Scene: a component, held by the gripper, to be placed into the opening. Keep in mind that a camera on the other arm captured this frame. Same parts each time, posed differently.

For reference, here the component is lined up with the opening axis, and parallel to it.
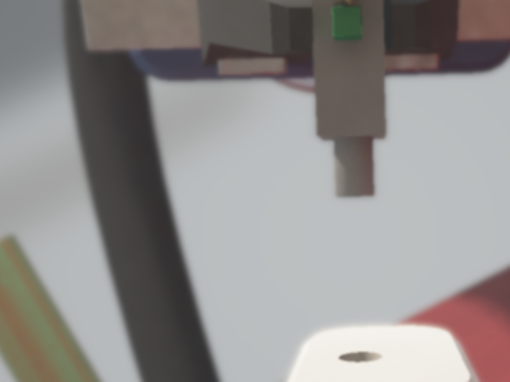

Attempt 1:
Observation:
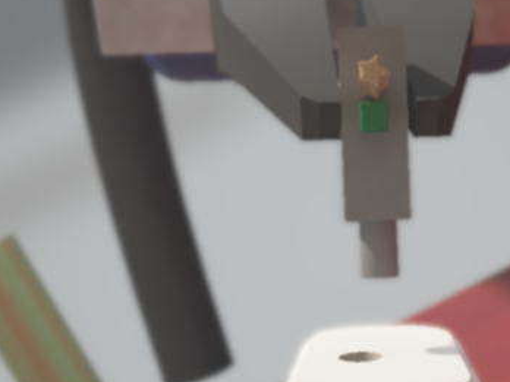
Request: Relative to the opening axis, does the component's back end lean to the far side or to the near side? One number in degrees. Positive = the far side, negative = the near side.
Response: 4
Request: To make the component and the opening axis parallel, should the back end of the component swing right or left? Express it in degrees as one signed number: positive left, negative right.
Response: 0
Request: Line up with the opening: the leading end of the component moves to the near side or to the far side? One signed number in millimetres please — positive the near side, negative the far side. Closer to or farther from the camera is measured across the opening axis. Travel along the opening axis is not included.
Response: 3.0
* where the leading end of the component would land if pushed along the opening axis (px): (382, 350)

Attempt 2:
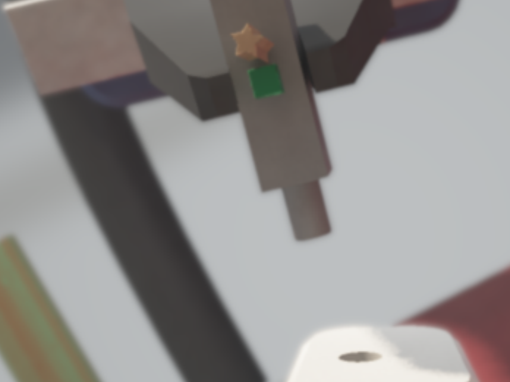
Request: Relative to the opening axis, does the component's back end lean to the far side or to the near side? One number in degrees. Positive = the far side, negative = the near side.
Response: -5
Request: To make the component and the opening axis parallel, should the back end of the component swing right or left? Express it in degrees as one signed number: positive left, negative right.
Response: -12
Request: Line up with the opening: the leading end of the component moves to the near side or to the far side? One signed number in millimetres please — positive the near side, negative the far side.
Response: 2.4
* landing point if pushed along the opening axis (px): (318, 354)

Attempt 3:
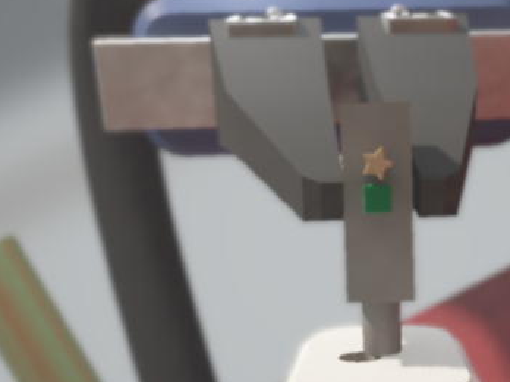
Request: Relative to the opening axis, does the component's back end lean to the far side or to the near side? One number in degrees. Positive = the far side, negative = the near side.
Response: 0
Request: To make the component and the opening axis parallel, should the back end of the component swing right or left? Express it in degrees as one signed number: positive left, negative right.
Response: 0
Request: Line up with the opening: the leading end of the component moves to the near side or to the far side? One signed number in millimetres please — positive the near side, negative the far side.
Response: 1.0
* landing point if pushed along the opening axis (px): (382, 354)

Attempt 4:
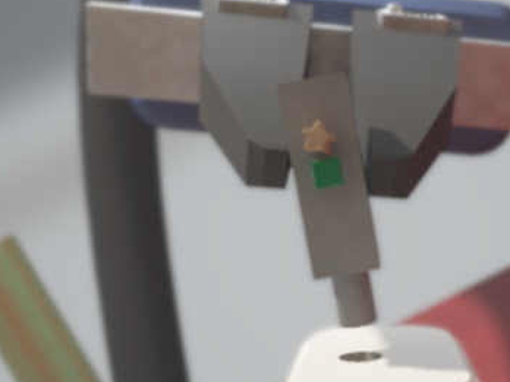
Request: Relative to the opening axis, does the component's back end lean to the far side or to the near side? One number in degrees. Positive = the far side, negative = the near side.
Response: -1
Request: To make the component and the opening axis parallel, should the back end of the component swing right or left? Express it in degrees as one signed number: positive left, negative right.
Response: -8
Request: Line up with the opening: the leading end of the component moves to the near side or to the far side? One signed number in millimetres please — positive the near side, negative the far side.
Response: 1.6
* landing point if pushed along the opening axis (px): (360, 354)

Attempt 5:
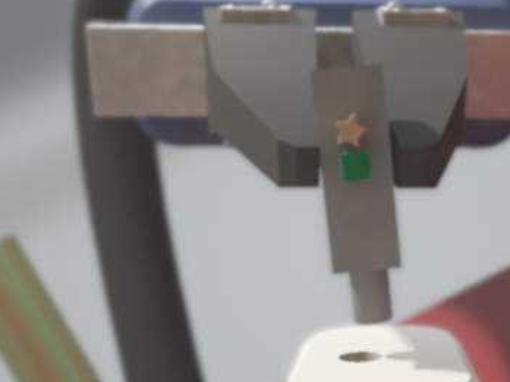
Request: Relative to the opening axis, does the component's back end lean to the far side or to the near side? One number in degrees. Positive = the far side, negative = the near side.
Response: -3
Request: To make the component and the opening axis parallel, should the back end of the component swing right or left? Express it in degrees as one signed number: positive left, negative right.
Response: -4
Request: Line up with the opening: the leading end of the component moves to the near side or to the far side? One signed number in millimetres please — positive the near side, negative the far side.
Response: 0.3
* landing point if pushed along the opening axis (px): (374, 355)

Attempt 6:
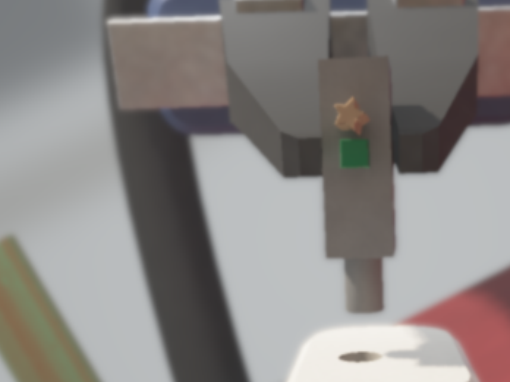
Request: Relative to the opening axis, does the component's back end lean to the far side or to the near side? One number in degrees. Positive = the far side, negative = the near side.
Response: 0
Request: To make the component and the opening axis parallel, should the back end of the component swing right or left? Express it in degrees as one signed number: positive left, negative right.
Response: 0
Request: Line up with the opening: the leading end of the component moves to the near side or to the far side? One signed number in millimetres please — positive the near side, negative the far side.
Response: 1.2
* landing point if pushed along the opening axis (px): (366, 354)
